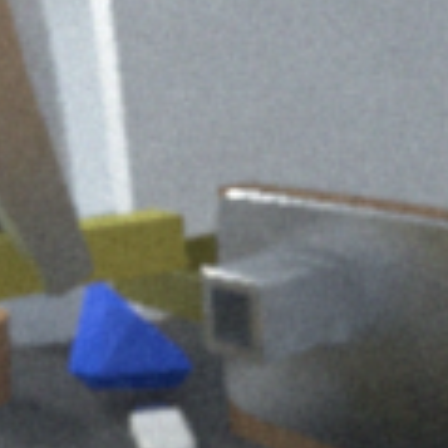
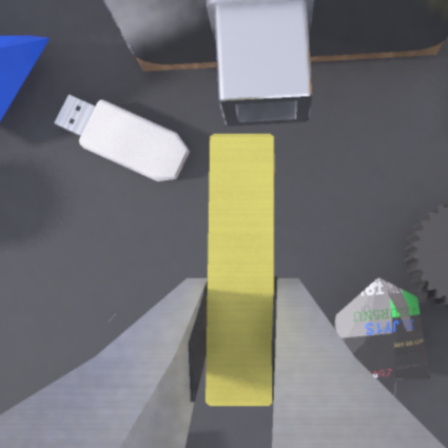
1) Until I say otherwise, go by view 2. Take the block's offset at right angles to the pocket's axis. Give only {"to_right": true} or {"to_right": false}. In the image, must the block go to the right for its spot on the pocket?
{"to_right": true}
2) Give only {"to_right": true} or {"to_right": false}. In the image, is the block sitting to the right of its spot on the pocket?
{"to_right": false}
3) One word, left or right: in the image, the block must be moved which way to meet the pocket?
right
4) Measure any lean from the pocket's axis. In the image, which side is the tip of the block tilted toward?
Right
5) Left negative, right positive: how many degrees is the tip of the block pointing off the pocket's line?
3°
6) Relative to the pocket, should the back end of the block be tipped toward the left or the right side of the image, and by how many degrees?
Toward the right side, 3 degrees
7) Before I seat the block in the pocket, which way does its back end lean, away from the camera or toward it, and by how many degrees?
Toward the camera, by 3 degrees.
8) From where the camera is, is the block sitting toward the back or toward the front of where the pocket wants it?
front
